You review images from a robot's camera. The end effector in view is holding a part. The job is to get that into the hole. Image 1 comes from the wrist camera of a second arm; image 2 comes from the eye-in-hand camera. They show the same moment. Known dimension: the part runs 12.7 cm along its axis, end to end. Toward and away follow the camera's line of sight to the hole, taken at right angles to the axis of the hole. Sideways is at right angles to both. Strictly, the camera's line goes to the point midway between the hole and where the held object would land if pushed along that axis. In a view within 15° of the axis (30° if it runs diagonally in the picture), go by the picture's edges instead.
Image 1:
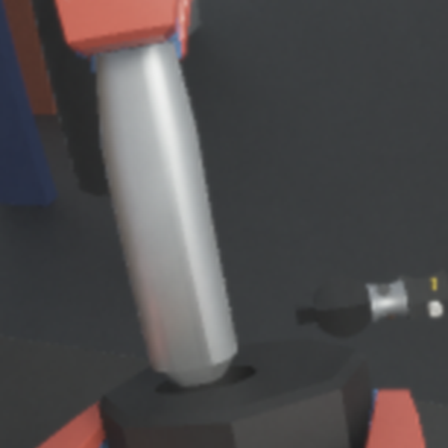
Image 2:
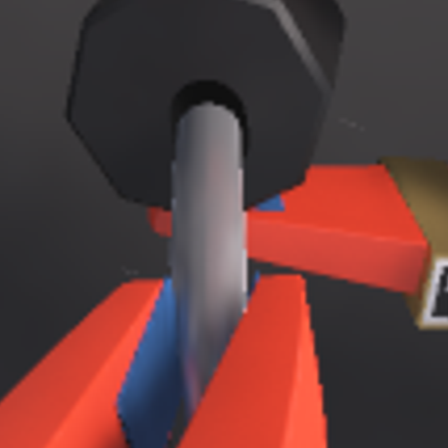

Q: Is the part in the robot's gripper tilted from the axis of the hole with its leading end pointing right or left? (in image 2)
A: Left
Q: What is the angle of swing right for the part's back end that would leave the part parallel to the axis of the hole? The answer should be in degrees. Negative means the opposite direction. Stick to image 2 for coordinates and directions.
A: -9
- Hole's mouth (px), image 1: (205, 379)
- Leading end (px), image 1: (199, 376)
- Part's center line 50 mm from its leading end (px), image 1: (141, 98)
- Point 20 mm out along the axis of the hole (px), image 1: (186, 270)
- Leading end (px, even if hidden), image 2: (208, 134)
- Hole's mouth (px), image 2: (209, 127)
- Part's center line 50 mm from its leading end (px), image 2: (208, 292)
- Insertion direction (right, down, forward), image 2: [-0.06, -0.56, 0.83]
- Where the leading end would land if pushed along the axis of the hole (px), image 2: (209, 132)
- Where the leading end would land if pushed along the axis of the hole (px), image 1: (199, 380)
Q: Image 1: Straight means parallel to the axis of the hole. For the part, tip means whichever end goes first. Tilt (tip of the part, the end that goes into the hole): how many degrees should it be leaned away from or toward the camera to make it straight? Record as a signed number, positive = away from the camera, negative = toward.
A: -9°
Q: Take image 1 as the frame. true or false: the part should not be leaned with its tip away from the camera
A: true
